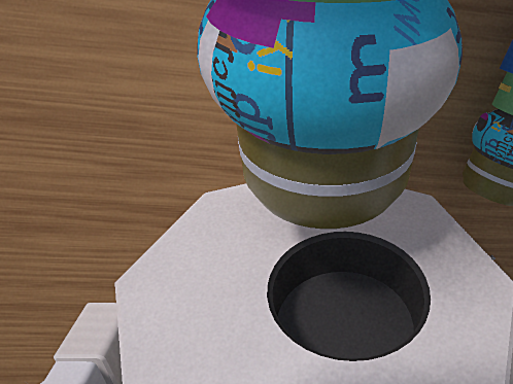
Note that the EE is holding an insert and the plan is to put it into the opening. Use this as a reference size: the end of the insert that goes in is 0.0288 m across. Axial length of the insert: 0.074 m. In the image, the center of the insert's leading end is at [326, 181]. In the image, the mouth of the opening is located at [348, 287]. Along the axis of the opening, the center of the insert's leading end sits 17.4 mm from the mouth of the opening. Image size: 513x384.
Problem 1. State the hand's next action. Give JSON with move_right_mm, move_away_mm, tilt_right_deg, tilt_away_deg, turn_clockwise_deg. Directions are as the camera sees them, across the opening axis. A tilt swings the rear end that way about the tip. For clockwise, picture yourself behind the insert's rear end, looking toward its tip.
{"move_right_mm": 5.3, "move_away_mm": -10.2, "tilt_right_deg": 0, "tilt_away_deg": 0, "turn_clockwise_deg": 0}
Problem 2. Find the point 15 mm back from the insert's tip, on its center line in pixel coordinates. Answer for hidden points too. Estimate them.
[328, 102]
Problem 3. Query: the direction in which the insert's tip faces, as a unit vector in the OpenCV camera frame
[-0.02, 0.70, 0.71]
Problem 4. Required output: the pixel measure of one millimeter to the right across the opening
5.2
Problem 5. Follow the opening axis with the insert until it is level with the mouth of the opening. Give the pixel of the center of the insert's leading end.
[324, 247]
